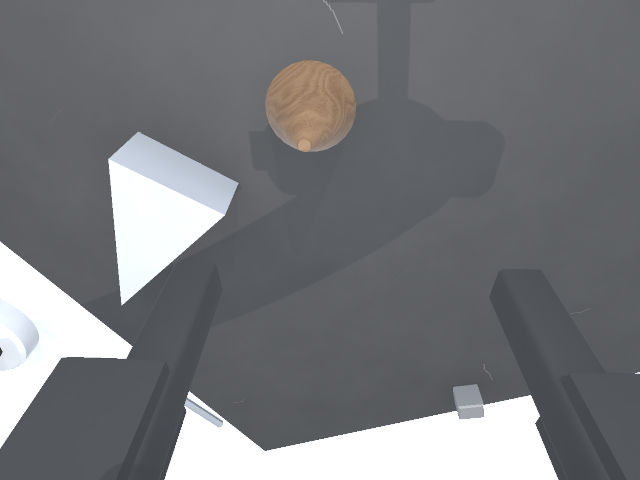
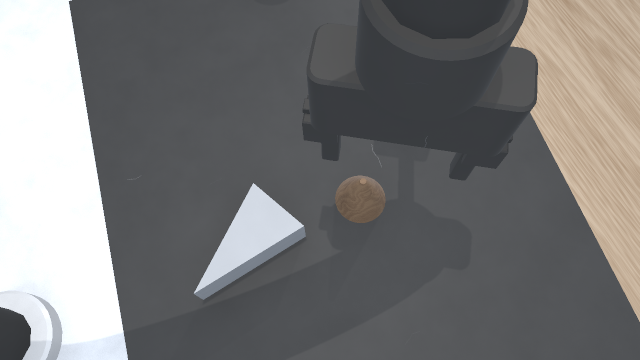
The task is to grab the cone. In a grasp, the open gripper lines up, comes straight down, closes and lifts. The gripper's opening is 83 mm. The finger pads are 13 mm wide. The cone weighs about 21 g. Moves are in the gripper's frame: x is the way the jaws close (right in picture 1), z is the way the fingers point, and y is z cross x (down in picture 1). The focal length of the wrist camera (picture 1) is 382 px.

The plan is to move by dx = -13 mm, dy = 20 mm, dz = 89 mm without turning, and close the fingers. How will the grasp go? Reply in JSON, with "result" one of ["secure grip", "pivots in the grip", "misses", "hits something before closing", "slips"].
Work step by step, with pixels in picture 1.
Open fingertips: (243, 189) and (402, 191)
Their height above the table: 36 mm
Way in: clear.
Between the pads: nothing. They close 15 mm to the side of it.
Answer: {"result": "misses"}

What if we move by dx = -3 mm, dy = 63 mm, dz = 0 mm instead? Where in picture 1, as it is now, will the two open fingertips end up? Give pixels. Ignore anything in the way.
(238, 390) and (443, 397)
